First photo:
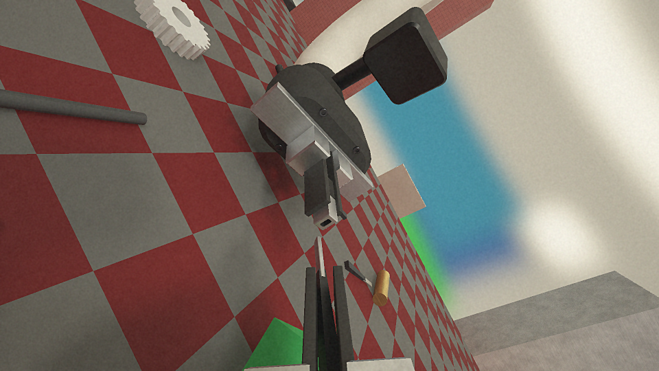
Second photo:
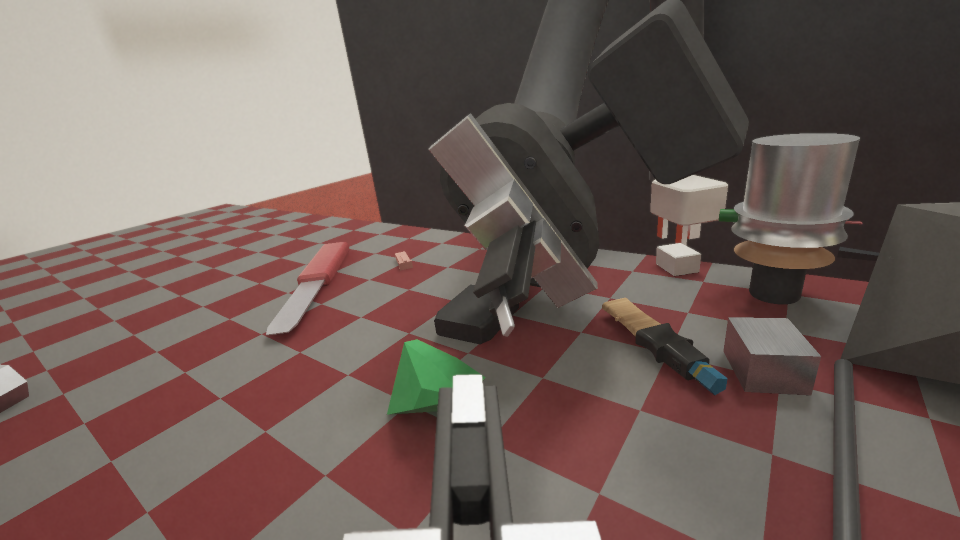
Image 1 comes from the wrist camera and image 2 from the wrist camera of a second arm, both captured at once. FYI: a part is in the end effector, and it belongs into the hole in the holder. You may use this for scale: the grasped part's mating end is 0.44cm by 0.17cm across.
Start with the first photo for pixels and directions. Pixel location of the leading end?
[317, 239]

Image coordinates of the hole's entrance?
[325, 223]

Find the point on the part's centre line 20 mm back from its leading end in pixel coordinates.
[322, 288]

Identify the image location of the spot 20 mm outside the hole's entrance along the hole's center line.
[328, 259]

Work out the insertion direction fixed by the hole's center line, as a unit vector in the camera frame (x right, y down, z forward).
[-0.07, -0.63, 0.77]

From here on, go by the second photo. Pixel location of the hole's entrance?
[468, 390]

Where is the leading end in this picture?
[509, 331]

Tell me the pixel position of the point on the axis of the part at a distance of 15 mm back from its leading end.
[501, 305]

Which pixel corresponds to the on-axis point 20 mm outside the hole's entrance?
[466, 342]

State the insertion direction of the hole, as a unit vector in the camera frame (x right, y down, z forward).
[0.04, 0.40, -0.91]

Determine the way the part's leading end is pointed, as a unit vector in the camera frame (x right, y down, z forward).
[0.09, 0.41, -0.91]

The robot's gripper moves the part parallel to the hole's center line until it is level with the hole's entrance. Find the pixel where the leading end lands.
[517, 374]

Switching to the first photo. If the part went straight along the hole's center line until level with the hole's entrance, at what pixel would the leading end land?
[315, 204]

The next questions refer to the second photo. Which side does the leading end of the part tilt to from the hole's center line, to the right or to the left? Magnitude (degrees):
2.9 degrees right

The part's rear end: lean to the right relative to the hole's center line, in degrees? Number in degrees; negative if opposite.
-2.9

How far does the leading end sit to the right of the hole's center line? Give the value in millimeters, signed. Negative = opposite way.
12.1

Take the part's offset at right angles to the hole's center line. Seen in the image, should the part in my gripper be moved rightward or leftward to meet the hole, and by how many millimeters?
Leftward, 12.1 mm

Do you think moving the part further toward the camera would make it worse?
Yes

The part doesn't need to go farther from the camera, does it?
Yes, it does.

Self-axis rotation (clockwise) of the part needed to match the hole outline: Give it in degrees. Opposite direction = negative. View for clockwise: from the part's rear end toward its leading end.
32.8

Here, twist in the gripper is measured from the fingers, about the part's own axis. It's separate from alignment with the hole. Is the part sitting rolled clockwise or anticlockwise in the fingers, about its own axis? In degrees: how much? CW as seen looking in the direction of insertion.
19.7 degrees clockwise
